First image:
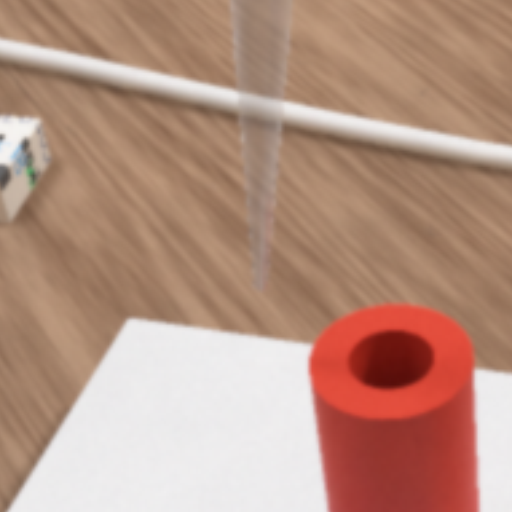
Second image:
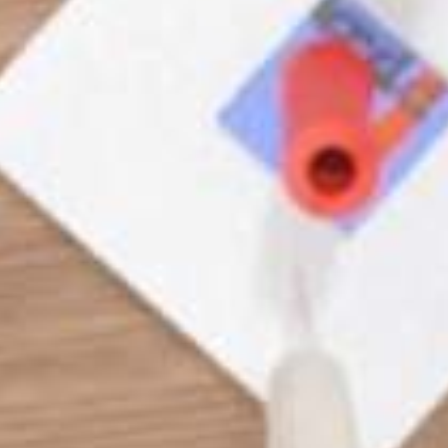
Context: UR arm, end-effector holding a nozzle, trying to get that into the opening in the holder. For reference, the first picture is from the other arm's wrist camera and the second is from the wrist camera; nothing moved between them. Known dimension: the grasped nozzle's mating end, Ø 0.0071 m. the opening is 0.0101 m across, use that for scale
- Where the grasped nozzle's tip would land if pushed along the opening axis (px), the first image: (271, 356)

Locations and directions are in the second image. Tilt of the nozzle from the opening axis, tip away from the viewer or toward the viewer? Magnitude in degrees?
Away, 6°

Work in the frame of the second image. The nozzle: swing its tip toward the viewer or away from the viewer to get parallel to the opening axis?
Toward

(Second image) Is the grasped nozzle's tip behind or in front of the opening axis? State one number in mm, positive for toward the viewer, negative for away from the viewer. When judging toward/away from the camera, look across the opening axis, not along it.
-12

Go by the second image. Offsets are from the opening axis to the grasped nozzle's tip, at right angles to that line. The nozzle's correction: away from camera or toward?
Toward the camera.
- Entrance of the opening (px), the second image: (331, 171)
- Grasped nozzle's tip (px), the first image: (260, 287)
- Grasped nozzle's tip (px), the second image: (292, 259)

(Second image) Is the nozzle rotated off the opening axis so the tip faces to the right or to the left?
Left
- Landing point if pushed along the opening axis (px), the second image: (293, 233)
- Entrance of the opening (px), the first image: (391, 359)
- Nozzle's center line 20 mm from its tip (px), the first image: (260, 140)
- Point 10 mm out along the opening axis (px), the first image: (385, 293)
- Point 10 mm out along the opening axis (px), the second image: (332, 192)
